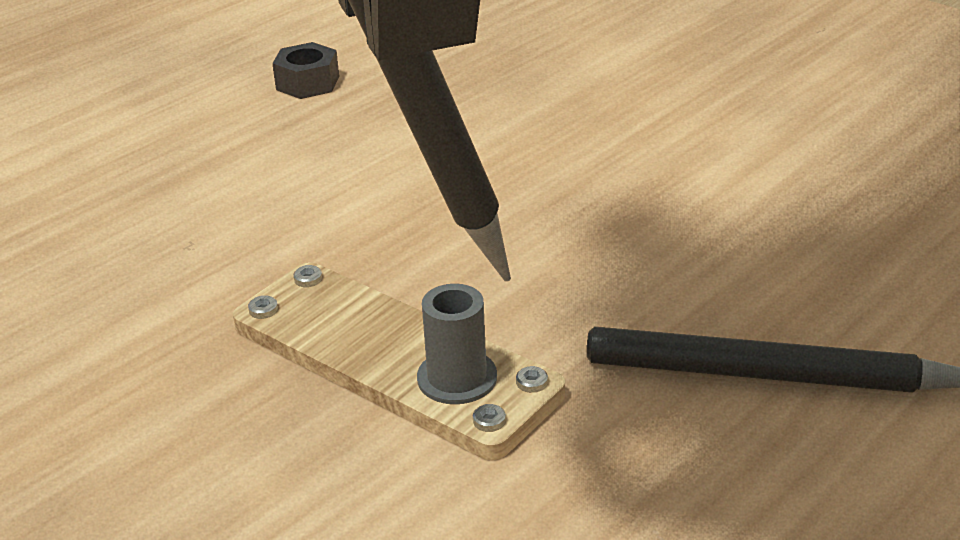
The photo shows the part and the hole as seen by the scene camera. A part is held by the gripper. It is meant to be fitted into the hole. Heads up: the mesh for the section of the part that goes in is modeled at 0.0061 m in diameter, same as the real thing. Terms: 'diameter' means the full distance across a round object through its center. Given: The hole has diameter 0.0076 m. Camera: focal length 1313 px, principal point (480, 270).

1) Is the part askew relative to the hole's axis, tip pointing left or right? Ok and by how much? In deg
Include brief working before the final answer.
Tip at (507, 278)
30 mm back along its center line: (450, 154)
If it were straight, that would be at (502, 116)
The difference has a component of 53.8 px left
At about 6.74 px/mm, that's 53.8 / 6.74 = 8.0 mm
Its top leans asin(8.0 / 30) = 15° that way, so its tip points right
Answer: Right, 15°
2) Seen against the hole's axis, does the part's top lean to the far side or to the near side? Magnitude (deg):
Near side, 14°
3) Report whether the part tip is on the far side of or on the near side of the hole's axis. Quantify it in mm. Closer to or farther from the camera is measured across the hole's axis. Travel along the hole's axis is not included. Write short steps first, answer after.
Tip at (507, 278), hole at (452, 301)
Gap along the axis ≈ 20.7 mm
Pushed straight in, it lands at (510, 376)
Its miss has a component of 76.8 px to the near side
Scale that way ≈ 3.46 px/mm
Offset = 76.8 / 3.46 = 22.2 mm
Answer: Near side, 22.2 mm
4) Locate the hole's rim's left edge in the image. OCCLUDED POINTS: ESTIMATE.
(432, 302)
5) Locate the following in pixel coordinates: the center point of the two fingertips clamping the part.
(404, 22)
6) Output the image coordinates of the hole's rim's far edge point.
(452, 289)
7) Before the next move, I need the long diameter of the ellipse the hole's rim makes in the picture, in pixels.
40 px
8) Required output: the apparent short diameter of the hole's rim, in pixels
24 px
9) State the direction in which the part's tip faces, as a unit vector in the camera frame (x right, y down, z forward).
[0.29, 0.61, 0.74]
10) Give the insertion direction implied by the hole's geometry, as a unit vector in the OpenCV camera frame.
[0.04, 0.82, 0.58]
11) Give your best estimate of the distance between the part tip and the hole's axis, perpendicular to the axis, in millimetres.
24.2 mm
